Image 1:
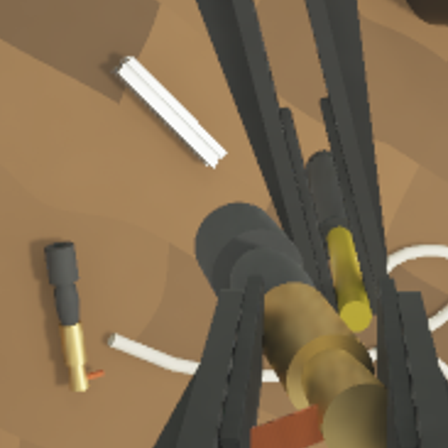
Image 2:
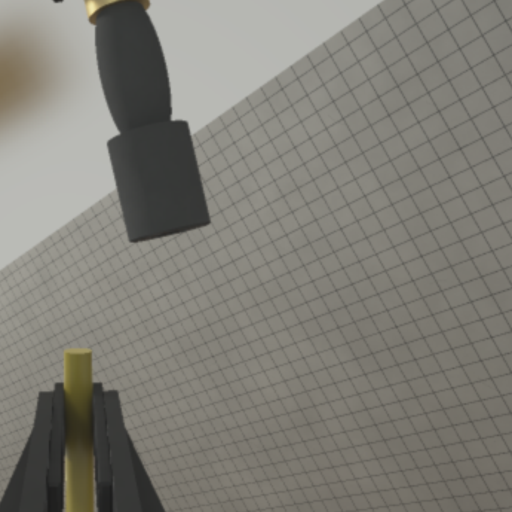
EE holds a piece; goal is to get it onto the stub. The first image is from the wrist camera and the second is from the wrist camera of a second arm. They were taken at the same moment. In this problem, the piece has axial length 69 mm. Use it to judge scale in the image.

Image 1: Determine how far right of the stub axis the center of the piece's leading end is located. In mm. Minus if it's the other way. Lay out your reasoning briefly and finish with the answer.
Leading end at (236, 243), stub at (355, 316)
Gap along the axis ≈ 23.7 mm
Pushed straight on, it lands at (241, 213)
Its miss has a component of 113.8 px left
Scale that way ≈ 5.55 px/mm
Offset = 113.8 / 5.55 = 20.5 mm
Final answer: -20.5
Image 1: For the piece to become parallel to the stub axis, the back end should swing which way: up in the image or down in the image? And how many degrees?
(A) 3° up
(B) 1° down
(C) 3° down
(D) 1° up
A
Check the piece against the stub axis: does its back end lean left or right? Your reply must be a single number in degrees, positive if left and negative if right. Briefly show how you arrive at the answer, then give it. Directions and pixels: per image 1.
Leading end at (236, 243)
50 mm back along its center line: (316, 356)
If it were straight, that would be at (220, 340)
The difference has a component of 96.0 px right
At about 8.48 px/mm, that's 96.0 / 8.48 = 11.3 mm
Its back end leans asin(11.3 / 50) = 13° that way, so its leading end points left
Final answer: -13
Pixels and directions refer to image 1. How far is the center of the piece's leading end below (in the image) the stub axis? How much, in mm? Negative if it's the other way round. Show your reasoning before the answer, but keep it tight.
Leading end at (236, 243), stub at (355, 316)
Gap along the axis ≈ 23.7 mm
Pushed straight on, it lands at (241, 213)
Its miss has a component of 104.0 px up in the image
Scale that way ≈ 5.42 px/mm
Offset = 104.0 / 5.42 = 19.2 mm
Final answer: -19.2
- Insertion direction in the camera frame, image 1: [-0.03, -0.14, 0.99]
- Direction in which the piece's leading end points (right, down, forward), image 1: [-0.26, -0.18, 0.95]
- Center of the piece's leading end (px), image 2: (169, 233)
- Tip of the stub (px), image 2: (77, 350)
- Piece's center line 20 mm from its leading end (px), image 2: (142, 114)
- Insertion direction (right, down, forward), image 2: [0.02, 0.99, 0.10]
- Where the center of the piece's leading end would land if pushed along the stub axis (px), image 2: (170, 375)
